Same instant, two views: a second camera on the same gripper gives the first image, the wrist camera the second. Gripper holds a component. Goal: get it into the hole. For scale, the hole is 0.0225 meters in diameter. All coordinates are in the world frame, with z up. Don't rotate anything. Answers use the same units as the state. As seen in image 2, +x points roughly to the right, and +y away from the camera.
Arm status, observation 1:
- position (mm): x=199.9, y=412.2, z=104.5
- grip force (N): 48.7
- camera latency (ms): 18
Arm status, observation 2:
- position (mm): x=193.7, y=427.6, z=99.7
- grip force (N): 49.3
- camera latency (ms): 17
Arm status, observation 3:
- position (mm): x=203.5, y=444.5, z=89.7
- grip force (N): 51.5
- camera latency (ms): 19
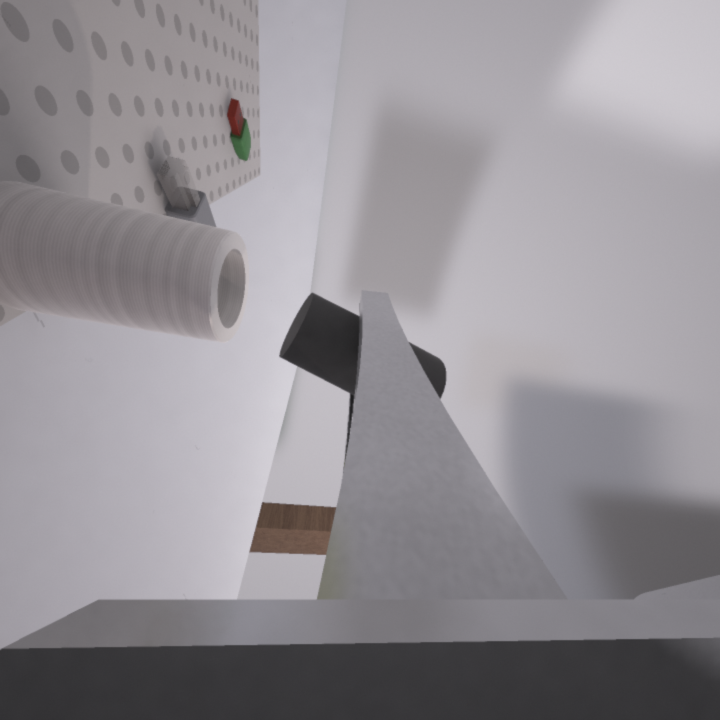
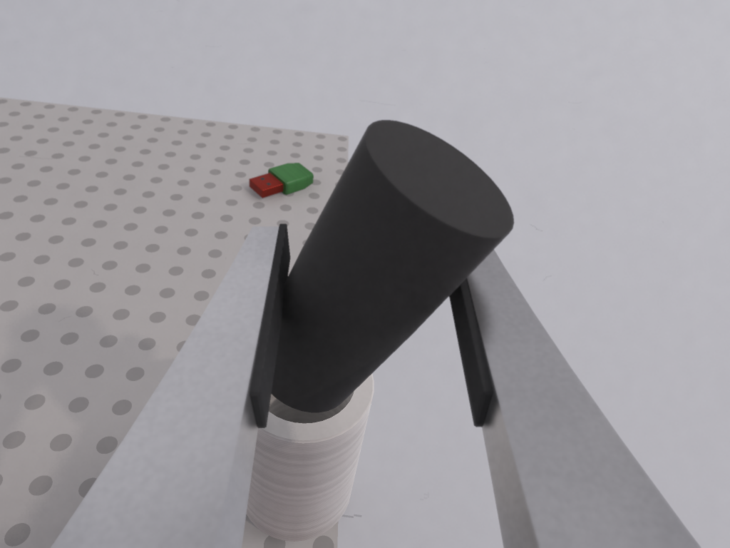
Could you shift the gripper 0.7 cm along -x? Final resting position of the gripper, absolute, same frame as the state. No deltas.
x=196.5, y=444.5, z=89.7
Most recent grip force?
51.5 N
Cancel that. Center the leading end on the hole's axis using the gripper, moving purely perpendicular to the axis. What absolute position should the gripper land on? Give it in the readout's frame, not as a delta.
x=203.2, y=456.2, z=89.7
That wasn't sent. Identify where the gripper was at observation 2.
x=193.7, y=427.6, z=99.7
